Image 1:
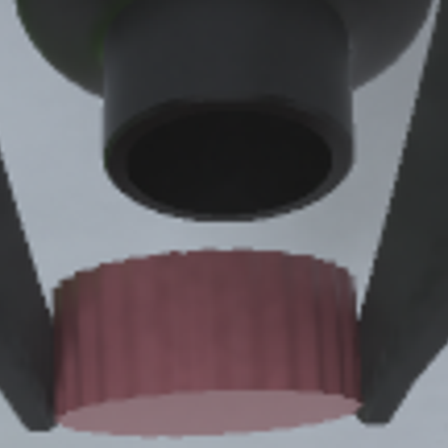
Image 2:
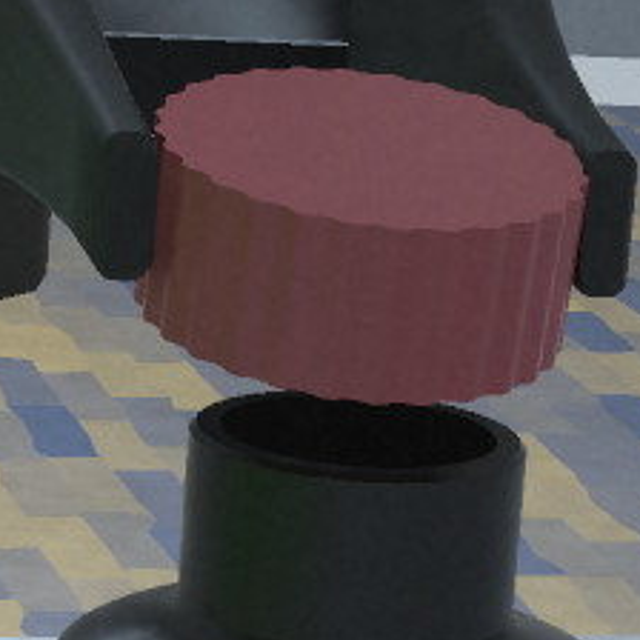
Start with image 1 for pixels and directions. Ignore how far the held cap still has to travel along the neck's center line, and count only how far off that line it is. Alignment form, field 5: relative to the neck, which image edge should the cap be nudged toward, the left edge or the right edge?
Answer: Right edge
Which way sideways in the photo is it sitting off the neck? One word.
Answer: left
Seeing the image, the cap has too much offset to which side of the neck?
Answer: The left
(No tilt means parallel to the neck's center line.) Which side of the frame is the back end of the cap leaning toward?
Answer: Right
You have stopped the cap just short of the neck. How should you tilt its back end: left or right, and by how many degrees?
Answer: Left, 1.7°
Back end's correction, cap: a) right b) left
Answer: b
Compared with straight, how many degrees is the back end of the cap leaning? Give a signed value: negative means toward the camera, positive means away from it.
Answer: +9.9°
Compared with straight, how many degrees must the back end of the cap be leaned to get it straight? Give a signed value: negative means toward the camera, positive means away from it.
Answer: -9.9°
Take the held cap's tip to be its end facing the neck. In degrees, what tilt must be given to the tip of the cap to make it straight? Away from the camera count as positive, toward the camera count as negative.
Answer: +9.9°
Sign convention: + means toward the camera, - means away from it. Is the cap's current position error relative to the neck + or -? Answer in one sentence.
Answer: The error is -.
